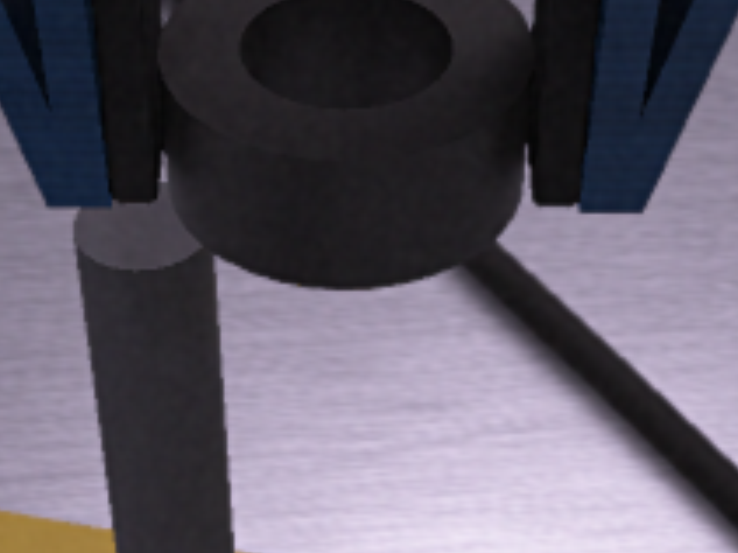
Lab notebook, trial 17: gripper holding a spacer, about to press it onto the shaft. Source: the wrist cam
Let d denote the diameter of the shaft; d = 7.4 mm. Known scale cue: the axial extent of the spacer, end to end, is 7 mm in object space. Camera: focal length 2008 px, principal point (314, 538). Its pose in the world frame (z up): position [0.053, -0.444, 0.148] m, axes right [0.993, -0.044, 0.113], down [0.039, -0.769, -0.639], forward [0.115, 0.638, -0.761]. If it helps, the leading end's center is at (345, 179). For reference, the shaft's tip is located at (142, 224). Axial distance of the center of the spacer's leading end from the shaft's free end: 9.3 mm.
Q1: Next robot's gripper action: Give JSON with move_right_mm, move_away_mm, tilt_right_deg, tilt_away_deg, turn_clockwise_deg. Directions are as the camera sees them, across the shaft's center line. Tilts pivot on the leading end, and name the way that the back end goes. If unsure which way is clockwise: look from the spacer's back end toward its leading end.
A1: {"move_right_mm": -10.2, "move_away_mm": 8.9, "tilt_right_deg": 0, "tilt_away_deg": -1, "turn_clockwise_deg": 0}
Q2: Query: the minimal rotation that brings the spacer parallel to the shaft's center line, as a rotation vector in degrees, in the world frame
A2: [1, 0, 0]
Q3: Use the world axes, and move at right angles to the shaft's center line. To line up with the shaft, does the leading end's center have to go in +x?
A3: No
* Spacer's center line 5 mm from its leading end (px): (346, 88)
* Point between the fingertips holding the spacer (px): (345, 162)
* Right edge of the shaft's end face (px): (212, 221)
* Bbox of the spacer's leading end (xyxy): [169, 76, 523, 294]
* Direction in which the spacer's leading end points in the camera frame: [0.01, 0.68, 0.74]
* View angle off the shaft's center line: 51°
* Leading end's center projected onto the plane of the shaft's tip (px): (346, 327)
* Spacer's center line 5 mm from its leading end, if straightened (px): (345, 89)
